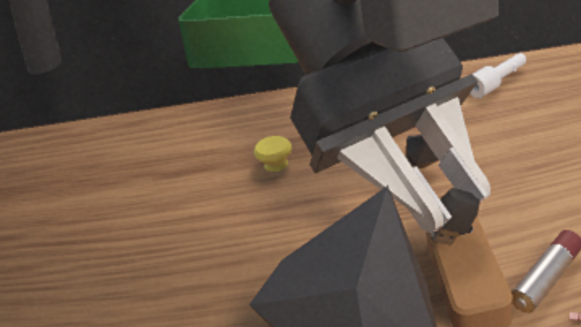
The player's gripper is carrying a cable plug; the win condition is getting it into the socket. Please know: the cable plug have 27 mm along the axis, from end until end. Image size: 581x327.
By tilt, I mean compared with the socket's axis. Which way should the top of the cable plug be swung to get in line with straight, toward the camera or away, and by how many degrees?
Toward the camera, 7°
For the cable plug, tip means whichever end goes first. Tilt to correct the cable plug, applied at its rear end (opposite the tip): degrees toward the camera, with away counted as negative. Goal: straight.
7°
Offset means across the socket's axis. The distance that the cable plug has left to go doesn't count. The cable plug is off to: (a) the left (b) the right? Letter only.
a
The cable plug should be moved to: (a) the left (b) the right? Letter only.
b
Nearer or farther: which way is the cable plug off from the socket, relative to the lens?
Nearer
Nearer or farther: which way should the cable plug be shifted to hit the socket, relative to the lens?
Farther
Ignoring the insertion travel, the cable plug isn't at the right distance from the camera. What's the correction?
Move it farther from the camera.
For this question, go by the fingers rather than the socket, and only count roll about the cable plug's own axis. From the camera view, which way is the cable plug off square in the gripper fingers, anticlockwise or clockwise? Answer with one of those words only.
clockwise
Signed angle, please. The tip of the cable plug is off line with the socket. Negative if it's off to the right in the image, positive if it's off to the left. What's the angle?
28°
